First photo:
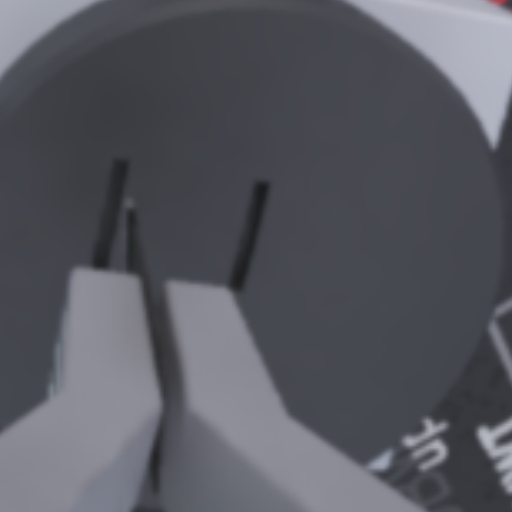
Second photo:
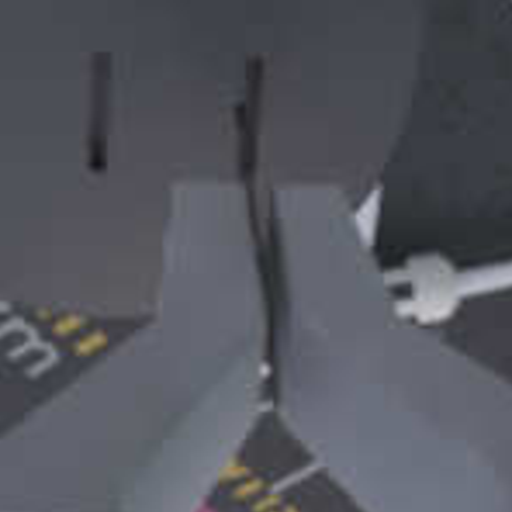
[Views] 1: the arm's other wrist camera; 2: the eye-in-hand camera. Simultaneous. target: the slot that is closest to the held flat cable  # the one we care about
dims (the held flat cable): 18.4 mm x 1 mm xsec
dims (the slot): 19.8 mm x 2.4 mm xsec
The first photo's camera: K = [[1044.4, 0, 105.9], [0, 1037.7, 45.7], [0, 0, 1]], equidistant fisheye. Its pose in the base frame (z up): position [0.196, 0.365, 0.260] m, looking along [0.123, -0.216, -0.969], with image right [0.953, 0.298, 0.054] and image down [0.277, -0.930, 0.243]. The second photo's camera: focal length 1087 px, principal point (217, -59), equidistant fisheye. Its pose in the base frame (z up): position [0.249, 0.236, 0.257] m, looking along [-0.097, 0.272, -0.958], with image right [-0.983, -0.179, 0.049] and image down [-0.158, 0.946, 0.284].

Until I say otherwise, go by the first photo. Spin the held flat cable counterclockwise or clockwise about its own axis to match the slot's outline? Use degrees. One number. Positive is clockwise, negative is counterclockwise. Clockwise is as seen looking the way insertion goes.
9
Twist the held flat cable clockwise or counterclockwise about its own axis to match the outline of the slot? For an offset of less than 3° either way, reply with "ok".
Clockwise
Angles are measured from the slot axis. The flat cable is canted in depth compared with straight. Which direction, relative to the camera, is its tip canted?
Away from the camera
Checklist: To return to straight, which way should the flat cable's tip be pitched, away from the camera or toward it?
The tip should be pitched 2° toward the camera.
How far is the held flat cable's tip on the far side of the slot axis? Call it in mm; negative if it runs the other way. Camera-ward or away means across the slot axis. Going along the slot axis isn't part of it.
1.5
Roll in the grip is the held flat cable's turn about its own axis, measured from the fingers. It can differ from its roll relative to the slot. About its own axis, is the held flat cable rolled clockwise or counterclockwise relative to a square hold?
Counterclockwise
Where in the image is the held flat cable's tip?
(126, 256)
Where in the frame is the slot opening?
(109, 219)
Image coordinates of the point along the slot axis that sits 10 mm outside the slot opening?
(113, 245)
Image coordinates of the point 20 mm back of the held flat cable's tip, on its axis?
(138, 317)
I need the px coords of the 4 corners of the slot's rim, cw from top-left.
(114, 160), (129, 162), (105, 275), (91, 273)
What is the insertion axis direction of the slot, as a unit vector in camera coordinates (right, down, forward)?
[-0.05, -0.24, 0.97]
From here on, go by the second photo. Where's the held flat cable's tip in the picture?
(242, 147)
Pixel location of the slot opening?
(250, 120)
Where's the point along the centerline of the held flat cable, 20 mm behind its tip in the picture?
(253, 225)
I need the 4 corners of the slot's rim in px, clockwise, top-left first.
(247, 59), (263, 60), (252, 177), (237, 176)
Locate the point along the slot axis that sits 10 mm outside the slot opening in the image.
(255, 150)
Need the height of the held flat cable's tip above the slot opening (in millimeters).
11.1
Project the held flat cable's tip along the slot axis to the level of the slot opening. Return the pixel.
(237, 114)
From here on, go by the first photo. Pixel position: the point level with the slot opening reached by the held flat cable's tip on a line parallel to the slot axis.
(121, 226)
